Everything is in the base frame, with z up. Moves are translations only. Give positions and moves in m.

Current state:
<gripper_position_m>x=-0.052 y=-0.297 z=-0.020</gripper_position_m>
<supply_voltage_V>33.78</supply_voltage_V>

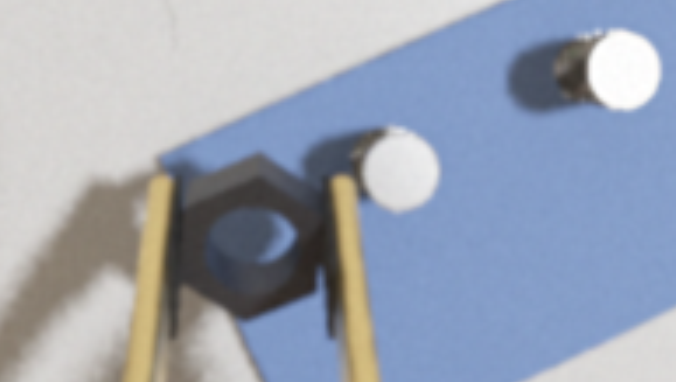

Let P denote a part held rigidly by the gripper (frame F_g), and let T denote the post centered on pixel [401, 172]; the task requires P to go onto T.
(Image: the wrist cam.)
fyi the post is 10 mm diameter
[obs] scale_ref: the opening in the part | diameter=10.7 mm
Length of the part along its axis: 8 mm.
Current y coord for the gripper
-0.297 m
